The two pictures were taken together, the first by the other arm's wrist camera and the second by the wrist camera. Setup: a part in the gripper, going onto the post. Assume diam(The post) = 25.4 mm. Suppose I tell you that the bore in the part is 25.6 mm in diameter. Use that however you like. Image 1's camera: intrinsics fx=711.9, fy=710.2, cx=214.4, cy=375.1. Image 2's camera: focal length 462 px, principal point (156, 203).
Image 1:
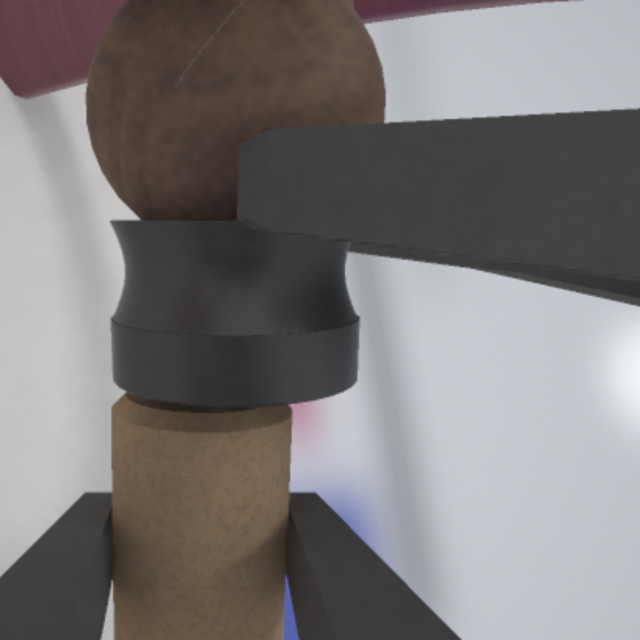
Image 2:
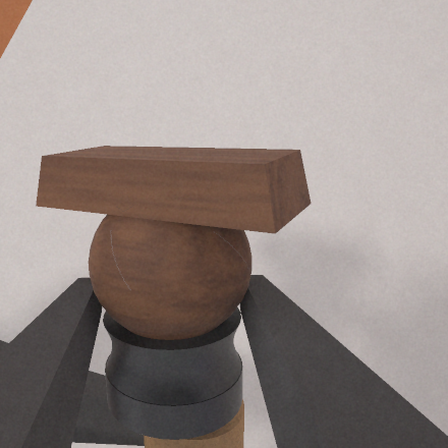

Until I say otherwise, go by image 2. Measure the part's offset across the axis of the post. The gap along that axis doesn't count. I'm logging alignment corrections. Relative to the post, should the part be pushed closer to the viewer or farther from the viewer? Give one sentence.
It should be pushed farther from the viewer.
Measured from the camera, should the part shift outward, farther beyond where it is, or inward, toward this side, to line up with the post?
Outward
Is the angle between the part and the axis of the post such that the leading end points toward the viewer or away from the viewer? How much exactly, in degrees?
toward, 2 degrees
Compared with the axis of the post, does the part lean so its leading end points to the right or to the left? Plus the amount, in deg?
right, 1 degree
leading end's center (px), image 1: (234, 376)
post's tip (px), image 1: (202, 393)
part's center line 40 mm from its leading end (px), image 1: (234, 56)
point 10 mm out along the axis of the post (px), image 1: (203, 323)
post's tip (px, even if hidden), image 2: (193, 395)
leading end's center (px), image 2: (174, 392)
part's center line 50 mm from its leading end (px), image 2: (167, 189)
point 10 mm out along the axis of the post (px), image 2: (192, 360)
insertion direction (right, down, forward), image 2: [0.03, 0.97, 0.24]
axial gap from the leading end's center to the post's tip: 0.003 m
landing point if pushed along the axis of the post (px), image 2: (174, 404)
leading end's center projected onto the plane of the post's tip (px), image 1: (234, 400)
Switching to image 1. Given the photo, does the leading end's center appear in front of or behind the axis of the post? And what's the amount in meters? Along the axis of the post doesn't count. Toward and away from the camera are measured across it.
in front, 0.004 m
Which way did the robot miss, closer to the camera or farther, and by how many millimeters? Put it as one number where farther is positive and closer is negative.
-4 mm
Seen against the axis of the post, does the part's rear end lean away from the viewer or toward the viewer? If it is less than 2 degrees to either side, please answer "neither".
neither
